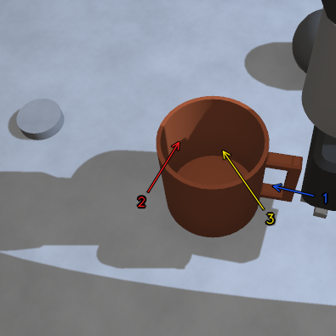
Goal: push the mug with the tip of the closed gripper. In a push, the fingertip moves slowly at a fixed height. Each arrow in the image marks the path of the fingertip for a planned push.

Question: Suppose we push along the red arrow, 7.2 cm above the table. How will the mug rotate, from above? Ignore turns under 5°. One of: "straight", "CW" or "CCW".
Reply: CW
